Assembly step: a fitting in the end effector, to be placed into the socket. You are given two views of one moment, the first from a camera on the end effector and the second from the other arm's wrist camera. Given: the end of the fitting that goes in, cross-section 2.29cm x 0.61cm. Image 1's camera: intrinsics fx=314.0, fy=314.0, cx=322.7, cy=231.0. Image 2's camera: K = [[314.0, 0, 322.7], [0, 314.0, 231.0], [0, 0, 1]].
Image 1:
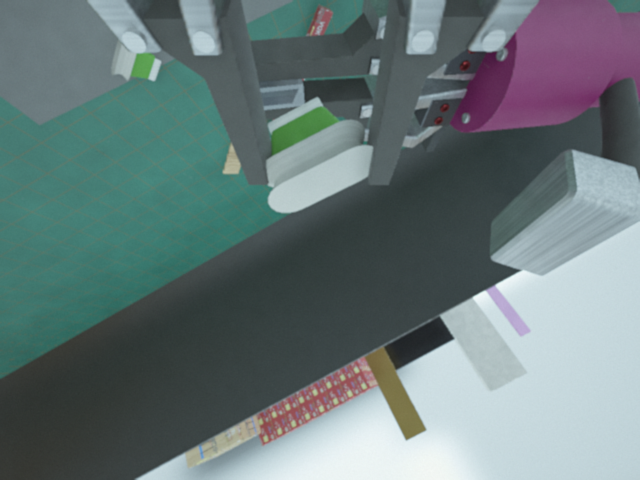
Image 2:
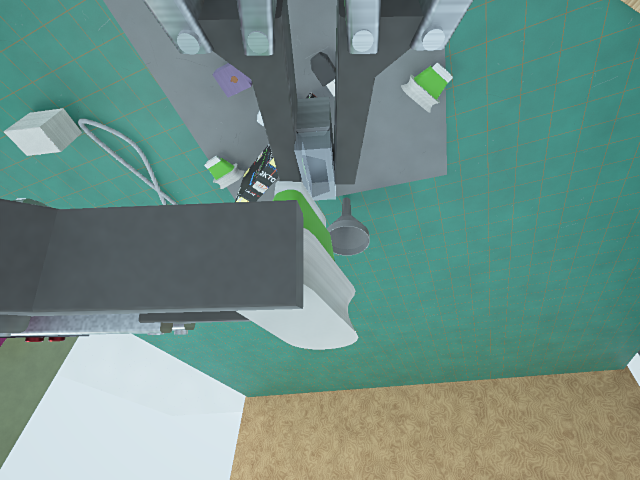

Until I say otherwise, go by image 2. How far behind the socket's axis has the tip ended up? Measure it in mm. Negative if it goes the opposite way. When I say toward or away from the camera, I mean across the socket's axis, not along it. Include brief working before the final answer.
Image 2: tip at (305, 203), socket at (317, 177)
Image 1: tip at (295, 115), socket at (271, 98)
Let g be the gap along the axis, d the offset away from image 2's camera, and s the offset to the right in image 2
s ≈ -3.9 mm
In image 2 it looks 7.4 mm out along the axis: 0.8 g + 0.6 d + 0.01 s = 7.4
In image 1 it looks 8.6 mm across the axis (right is positive): -1.0 d - 0.08 s = 8.6
Solving: g = 15.5 mm, d = -8.3 mm
=> -8.3
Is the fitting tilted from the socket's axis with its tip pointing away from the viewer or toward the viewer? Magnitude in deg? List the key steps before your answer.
If it were straight, the fitting would be seen about 58° from end-on
It's seen about 48° from end-on
Its back end leans 58 - 48 = 10° toward the viewer, so its tip points away from the viewer
=> 10° away
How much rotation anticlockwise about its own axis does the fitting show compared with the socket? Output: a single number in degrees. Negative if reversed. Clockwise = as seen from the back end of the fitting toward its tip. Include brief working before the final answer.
Across its tip, its midline runs from (296, 205) to (313, 200)
Matched to the socket, that would run from (295, 203) to (314, 202)
So it's rolled about 18° anticlockwise
=> +18
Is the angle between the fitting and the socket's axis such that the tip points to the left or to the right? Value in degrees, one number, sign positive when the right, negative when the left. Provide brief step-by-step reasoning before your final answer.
Tip at (305, 203)
30 mm back along its center line: (299, 297)
If it were straight, that would be at (302, 305)
The difference has a component of 2.6 px to the left
At about 4.12 px/mm, that's 2.6 / 4.12 = 0.6 mm
Its back end leans asin(0.6 / 30) = 1° that way, so its tip points to the right
=> +1
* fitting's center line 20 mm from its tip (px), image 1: (310, 150)
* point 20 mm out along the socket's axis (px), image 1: (275, 130)
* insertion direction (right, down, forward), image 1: [-0.15, -0.86, 0.49]
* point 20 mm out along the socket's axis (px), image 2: (317, 229)
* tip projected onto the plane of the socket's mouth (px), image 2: (305, 161)
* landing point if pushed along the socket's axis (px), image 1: (291, 90)
